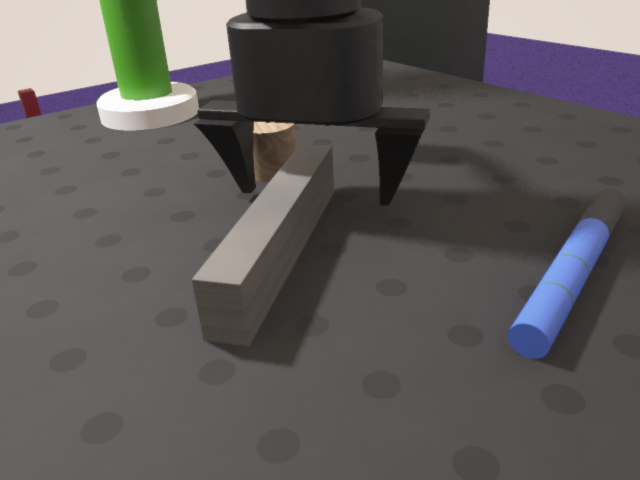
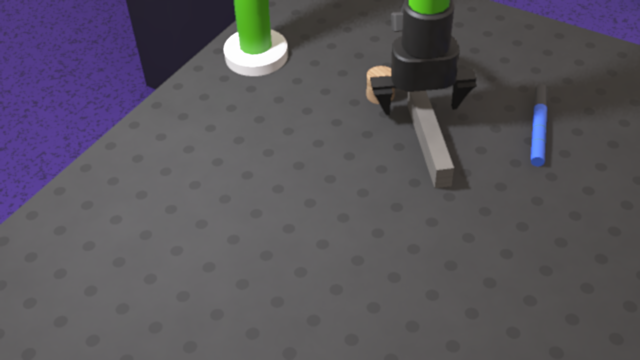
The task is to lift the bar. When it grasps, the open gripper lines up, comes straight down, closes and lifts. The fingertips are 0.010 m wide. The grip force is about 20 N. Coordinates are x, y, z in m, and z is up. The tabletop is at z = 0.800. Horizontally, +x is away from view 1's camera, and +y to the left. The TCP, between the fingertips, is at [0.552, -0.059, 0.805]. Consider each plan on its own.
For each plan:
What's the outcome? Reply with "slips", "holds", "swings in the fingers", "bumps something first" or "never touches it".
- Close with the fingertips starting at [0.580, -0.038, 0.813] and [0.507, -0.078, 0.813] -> bumps something first
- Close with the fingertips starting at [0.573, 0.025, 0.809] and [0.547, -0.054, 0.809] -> bumps something first
